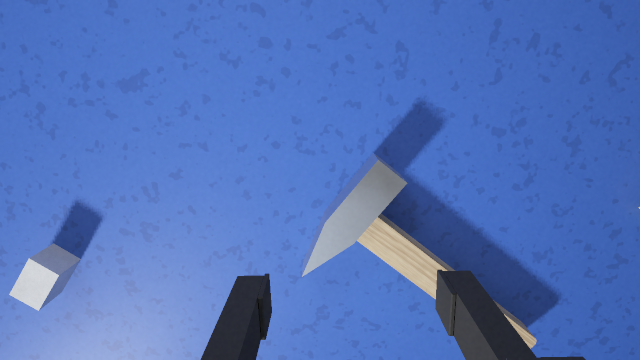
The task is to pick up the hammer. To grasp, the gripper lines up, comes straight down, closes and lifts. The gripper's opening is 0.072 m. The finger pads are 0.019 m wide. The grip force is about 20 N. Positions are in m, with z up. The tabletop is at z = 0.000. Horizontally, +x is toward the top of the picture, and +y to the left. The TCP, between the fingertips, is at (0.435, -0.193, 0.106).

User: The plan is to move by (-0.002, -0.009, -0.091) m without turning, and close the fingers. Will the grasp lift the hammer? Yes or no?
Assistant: Yes

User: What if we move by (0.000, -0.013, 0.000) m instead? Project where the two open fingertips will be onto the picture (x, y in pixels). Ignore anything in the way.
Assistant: (300, 292) and (466, 289)

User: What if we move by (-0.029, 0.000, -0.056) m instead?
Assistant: (285, 284) and (405, 281)

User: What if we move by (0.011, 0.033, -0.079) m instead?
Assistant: (236, 209) and (349, 206)

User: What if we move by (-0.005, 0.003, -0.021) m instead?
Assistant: (271, 278) and (417, 275)

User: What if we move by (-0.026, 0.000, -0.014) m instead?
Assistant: (276, 323) and (423, 320)

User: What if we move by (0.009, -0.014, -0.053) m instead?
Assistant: (307, 228) and (434, 225)
